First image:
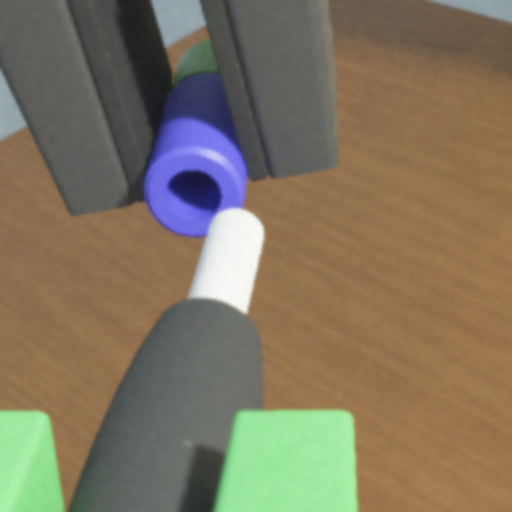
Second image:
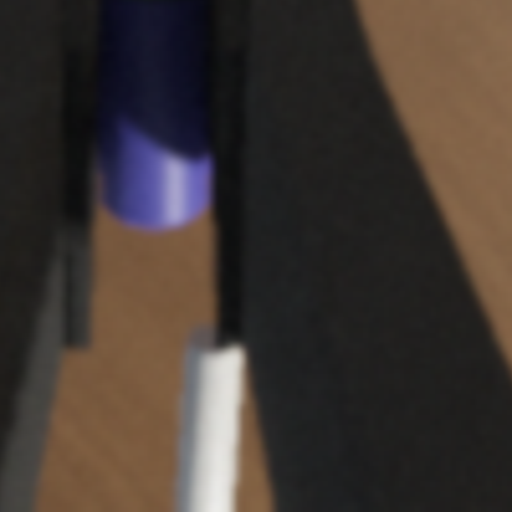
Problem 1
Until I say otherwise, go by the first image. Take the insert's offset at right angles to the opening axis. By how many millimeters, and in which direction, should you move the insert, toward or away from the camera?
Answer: 2.3 mm away from the camera
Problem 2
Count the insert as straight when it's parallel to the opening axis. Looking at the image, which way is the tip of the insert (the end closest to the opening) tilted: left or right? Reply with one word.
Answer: right
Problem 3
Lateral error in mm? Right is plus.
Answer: 3.3 mm
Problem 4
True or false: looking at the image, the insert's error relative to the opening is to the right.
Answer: True
